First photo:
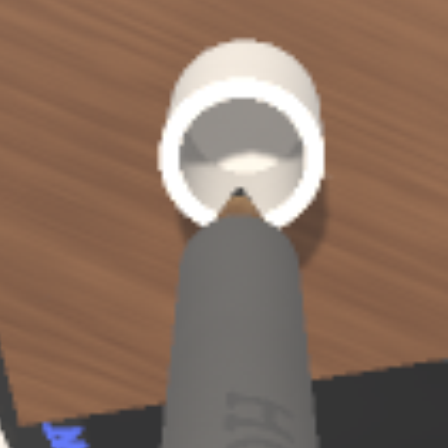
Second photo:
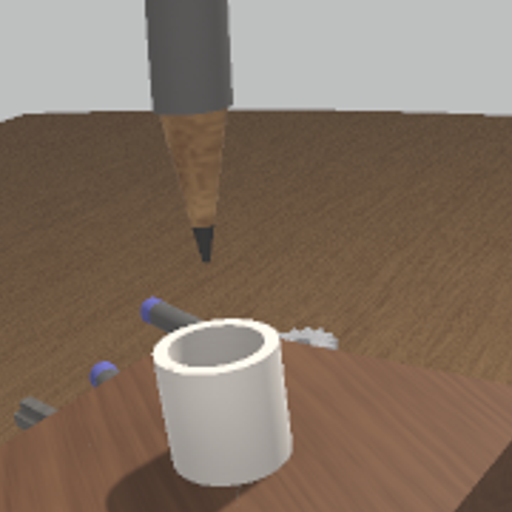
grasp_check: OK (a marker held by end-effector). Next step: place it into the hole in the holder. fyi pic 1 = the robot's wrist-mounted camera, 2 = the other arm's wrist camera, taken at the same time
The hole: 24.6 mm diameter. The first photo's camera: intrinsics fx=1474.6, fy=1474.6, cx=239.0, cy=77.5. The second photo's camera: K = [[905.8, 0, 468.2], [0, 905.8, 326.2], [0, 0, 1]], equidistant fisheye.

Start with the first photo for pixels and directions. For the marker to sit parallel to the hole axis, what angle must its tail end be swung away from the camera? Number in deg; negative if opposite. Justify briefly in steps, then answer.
If it were straight, the marker would be seen about 20° from end-on
It's seen about 19° from end-on
Its tail end leans 20 - 19 = 1° toward the camera, so its leading end points away from the camera
Answer: 1
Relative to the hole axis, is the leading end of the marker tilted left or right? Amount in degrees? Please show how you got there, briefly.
Leading end at (239, 192)
50 mm back along its center line: (239, 304)
If it were straight, that would be at (231, 306)
The difference has a component of 7.7 px right
At about 6.82 px/mm, that's 7.7 / 6.82 = 1.1 mm
Its tail end leans asin(1.1 / 50) = 1° that way, so its leading end points left
Answer: 1° left
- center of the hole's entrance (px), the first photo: (242, 158)
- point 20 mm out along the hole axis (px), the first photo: (239, 193)
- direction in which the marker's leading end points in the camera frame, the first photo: [0.00, -0.25, 0.97]
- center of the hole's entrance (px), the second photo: (215, 345)
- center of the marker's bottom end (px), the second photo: (206, 261)
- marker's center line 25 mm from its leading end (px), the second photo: (197, 159)
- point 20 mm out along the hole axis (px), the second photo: (205, 269)
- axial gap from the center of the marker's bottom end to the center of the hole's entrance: 21.8 mm
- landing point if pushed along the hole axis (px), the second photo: (217, 344)
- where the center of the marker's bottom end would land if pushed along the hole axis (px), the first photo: (242, 155)
